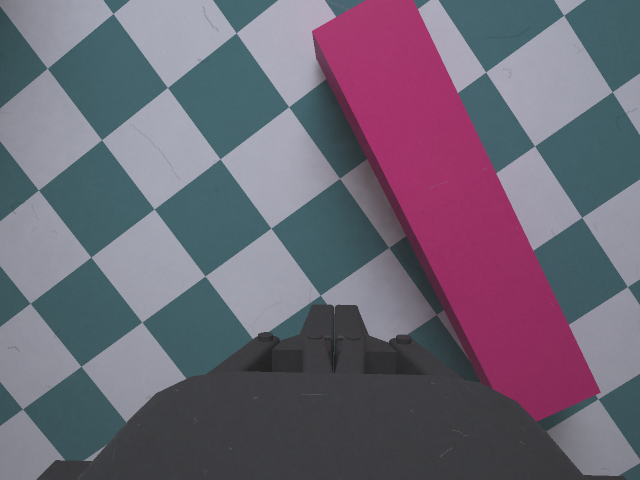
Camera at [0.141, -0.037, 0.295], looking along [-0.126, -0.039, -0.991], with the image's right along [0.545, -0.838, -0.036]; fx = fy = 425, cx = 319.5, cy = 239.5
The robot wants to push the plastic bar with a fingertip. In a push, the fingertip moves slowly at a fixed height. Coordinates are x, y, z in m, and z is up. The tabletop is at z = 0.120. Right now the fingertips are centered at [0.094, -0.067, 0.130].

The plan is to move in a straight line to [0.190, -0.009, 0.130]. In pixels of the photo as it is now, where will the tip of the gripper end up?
[345, 29]

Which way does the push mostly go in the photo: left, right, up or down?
up

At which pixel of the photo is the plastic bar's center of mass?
[450, 216]

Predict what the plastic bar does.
It slides, and turns clockwise by about 15° (seen from above).
